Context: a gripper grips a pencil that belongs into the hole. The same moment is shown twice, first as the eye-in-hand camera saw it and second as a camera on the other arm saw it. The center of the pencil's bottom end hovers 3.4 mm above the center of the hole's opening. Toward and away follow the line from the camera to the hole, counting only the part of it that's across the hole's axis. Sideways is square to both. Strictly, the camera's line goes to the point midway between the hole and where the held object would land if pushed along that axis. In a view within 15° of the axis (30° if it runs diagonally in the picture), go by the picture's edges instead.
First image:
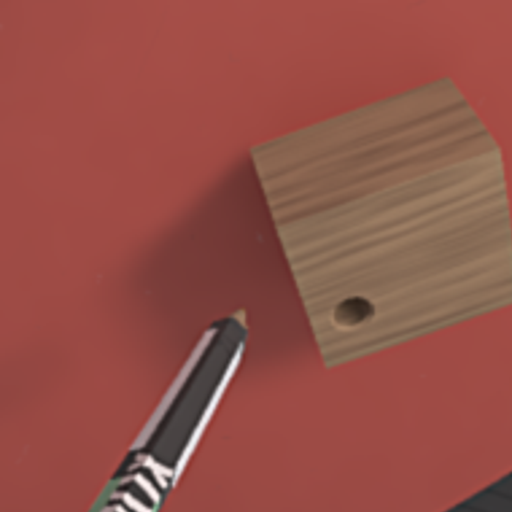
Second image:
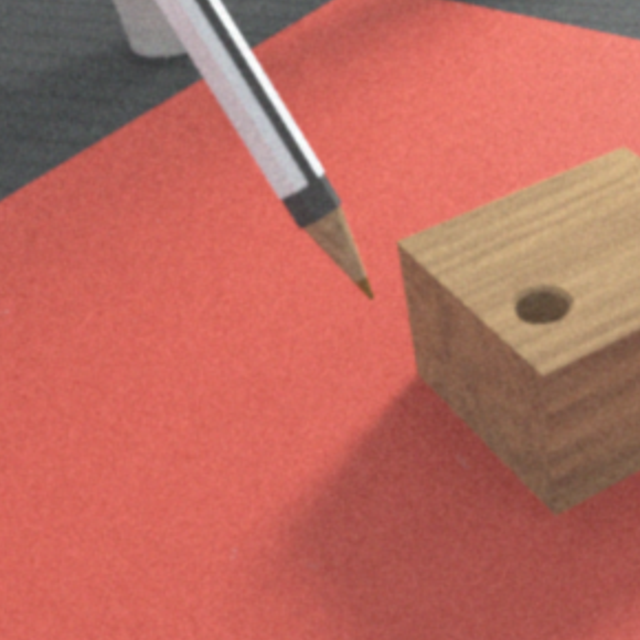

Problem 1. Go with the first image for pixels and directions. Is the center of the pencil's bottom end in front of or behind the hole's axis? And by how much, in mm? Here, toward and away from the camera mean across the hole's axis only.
in front, 18 mm

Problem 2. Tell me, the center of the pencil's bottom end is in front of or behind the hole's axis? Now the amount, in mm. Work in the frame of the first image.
in front, 18 mm

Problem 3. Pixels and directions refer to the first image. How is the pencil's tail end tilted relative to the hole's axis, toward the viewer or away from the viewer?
toward

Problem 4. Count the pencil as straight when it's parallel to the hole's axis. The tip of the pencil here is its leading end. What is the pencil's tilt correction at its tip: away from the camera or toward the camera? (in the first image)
The tip needs 29° toward the camera.

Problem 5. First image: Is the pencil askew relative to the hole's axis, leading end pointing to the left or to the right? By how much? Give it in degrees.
right, 12°

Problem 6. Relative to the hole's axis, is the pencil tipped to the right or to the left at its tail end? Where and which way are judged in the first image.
left

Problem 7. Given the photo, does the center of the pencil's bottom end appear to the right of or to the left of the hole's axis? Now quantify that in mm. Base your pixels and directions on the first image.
left, 28 mm

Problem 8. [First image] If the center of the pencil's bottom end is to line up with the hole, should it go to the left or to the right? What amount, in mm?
right, 28 mm
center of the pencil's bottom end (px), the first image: (242, 310)
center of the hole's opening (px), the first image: (352, 314)
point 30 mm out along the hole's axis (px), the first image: (380, 394)
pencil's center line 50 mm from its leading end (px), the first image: (200, 384)
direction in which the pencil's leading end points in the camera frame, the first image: [0.39, -0.31, 0.87]
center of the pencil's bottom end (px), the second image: (372, 299)
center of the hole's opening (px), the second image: (541, 304)
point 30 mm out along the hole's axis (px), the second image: (530, 175)
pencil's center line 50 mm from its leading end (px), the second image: (236, 80)
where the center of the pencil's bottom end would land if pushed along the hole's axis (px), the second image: (375, 312)
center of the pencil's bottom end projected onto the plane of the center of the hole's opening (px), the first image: (240, 301)

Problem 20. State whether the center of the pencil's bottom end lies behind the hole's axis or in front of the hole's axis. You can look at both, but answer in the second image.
behind
